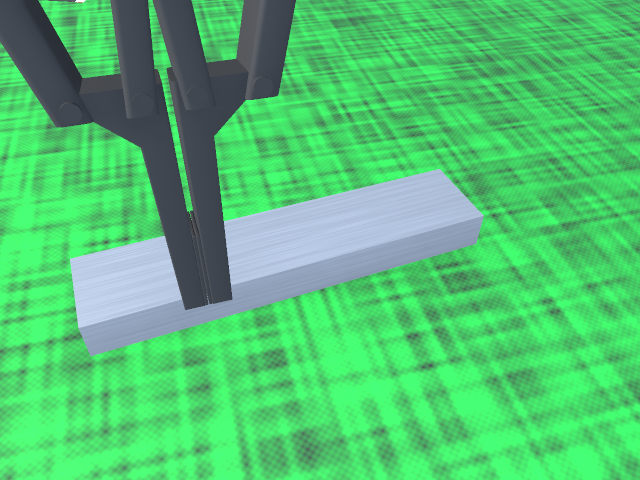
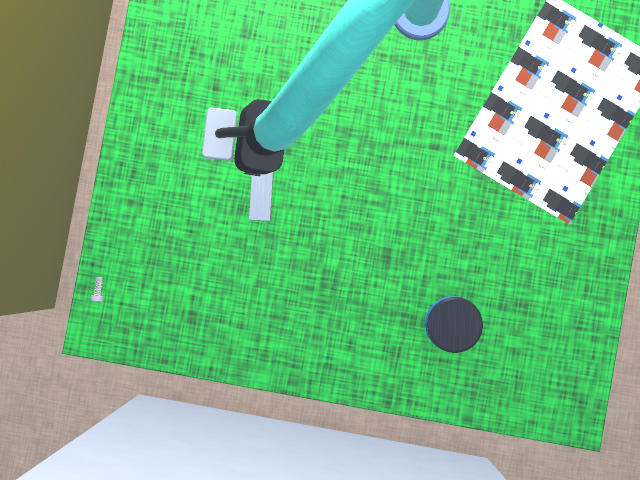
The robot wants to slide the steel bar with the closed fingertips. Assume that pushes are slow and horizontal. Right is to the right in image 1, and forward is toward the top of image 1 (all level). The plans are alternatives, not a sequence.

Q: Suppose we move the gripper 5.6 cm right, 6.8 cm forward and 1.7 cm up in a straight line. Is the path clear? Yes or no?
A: Yes

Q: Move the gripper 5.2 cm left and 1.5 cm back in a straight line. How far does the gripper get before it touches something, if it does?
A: All the way

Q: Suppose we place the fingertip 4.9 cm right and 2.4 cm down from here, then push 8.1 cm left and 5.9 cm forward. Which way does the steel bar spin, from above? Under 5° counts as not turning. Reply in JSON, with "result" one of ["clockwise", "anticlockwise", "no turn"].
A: {"result": "clockwise"}
